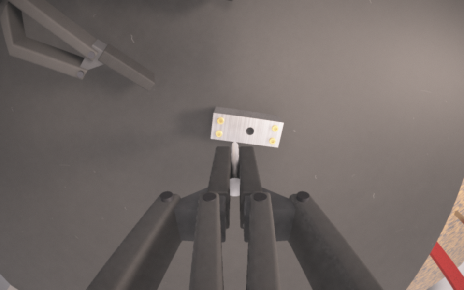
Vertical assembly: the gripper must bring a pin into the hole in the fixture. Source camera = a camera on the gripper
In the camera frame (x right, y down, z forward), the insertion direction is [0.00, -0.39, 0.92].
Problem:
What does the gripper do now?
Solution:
Shift the pin 11.3 mm right and 3.4 mm towards the camera. Then push it straight in.
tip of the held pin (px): [234, 141]
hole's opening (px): [250, 131]
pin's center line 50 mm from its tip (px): [234, 181]
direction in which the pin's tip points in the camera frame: [0.00, -0.39, 0.92]
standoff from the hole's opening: 8.9 mm
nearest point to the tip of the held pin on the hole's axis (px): [250, 135]
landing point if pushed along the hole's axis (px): [234, 137]
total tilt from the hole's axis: 0°
